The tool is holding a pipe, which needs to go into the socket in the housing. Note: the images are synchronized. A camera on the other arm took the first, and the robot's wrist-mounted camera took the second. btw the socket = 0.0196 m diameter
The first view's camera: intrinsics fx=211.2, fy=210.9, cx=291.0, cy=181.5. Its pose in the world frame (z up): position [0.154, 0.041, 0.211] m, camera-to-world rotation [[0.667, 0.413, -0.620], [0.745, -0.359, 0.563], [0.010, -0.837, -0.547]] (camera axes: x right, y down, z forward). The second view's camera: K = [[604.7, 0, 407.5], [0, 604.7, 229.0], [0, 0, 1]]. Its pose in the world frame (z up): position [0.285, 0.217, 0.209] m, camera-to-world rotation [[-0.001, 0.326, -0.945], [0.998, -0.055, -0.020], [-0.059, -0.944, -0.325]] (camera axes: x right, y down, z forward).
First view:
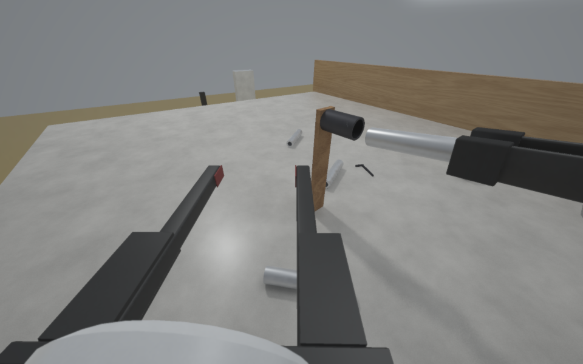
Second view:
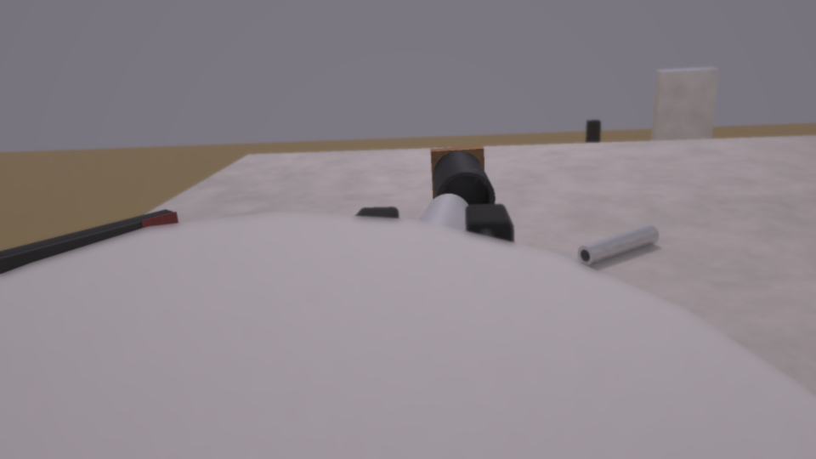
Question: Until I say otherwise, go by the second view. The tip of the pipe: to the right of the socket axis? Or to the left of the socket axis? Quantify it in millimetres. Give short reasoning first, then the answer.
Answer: Leading end at x=448, y=216, socket at x=466, y=200
Gap along the axis ≈ 19.8 mm
Pushed straight in, it lands at x=445, y=202
Its miss has a component of 20.3 px to the left
Scale that way ≈ 2.4 px/mm
Offset = 20.3 / 2.4 = 8.5 mm
Final answer: left, 8.5 mm
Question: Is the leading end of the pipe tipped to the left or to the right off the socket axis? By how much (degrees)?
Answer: right, 4 deg
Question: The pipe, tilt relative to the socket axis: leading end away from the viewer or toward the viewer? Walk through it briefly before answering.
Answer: Leading end at x=448, y=216
20 mm back along its center line: x=445, y=224
If it were straight, that would be at x=452, y=233
The difference has a component of 9.9 px toward the viewer
At about 2.65 px/mm, that's 9.9 / 2.65 = 3.7 mm
Its rear end leans asin(3.7 / 20) = 11° that way, so its leading end points away from the viewer
Final answer: away
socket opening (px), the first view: x=358, y=129
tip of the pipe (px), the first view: x=370, y=136
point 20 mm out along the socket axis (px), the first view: x=375, y=134
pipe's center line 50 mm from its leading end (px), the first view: x=425, y=145
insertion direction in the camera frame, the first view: [-0.67, -0.41, 0.62]
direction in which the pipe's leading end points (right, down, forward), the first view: [-0.57, -0.30, 0.76]
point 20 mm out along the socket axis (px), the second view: x=470, y=214
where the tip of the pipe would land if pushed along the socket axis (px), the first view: x=353, y=131
